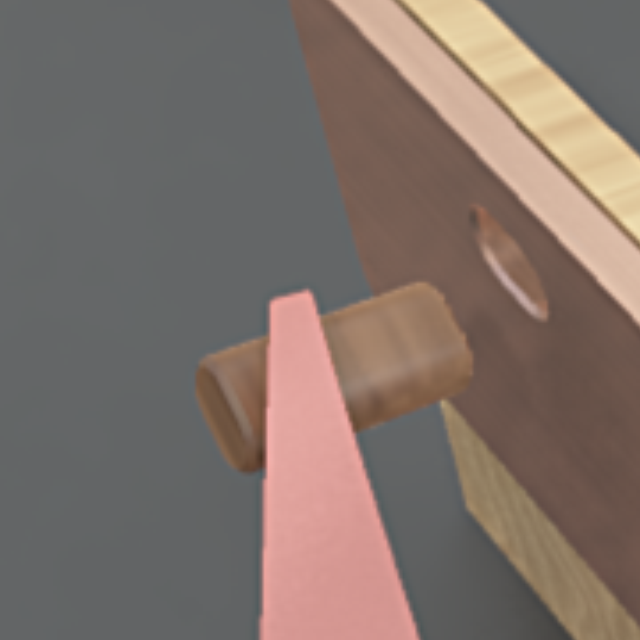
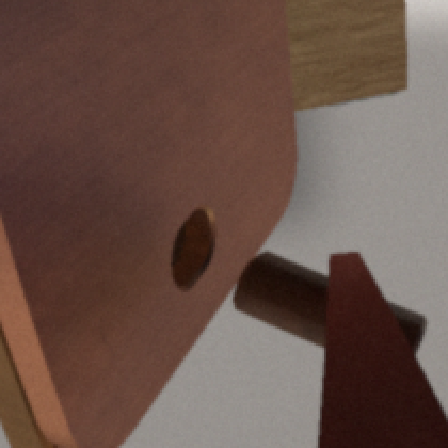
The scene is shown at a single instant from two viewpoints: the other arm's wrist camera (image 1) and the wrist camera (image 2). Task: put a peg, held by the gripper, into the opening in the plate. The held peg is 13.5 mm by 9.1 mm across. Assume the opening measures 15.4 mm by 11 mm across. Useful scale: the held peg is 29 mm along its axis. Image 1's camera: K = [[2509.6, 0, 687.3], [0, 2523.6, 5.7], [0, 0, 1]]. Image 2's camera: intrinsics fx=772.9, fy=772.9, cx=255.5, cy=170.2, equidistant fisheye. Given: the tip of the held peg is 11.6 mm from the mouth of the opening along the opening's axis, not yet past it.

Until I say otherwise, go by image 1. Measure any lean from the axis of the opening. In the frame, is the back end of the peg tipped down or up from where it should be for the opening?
up
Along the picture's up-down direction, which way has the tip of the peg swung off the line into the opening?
Downward
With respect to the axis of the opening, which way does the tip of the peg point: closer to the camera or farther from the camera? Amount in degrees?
14.2 degrees farther
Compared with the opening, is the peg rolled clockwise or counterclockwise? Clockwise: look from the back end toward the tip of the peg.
clockwise
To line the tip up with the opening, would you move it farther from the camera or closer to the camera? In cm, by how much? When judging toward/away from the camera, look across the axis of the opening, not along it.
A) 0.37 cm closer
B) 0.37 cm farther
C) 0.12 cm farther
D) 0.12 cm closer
B
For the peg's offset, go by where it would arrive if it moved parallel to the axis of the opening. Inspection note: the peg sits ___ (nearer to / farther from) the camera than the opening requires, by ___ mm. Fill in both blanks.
Nearer to, 3.7 mm
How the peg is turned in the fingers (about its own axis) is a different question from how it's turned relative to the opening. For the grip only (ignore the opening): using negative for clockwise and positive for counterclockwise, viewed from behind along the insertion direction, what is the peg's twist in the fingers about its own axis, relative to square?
-24.0°
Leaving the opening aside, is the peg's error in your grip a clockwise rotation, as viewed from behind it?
Yes
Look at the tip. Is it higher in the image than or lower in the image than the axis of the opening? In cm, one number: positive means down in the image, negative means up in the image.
0.35
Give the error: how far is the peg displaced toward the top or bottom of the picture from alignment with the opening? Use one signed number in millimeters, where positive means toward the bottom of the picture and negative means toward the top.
+3.5 mm
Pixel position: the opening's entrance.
[508, 261]
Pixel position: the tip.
[445, 335]
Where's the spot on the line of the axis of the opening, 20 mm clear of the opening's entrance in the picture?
[361, 349]
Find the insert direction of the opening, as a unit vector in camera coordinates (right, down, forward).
[0.81, -0.46, 0.38]
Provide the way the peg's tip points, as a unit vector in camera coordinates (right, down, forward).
[0.79, -0.23, 0.57]
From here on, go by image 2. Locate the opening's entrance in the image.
[194, 247]
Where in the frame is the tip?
[247, 278]
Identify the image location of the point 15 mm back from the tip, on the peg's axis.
[335, 315]
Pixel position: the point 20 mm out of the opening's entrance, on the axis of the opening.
[308, 264]
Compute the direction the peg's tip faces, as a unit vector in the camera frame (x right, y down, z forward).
[-0.90, -0.36, 0.24]
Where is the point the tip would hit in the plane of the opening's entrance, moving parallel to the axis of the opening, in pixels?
[182, 267]
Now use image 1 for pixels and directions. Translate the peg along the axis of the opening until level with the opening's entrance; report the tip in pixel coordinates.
[531, 283]
